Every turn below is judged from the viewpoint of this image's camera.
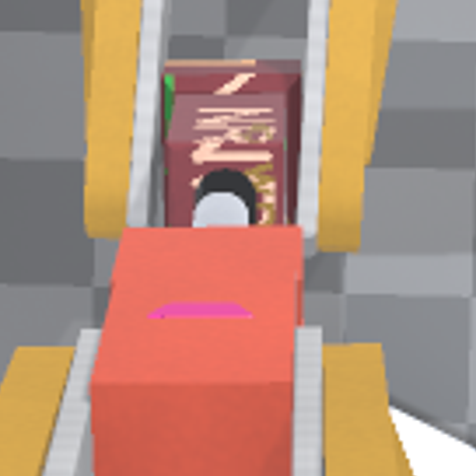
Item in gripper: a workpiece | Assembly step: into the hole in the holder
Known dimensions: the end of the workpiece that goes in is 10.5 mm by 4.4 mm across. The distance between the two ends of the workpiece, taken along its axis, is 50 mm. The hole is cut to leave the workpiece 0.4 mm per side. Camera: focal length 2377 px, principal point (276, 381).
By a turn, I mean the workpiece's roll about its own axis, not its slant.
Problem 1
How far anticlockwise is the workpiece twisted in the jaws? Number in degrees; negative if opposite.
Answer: 0
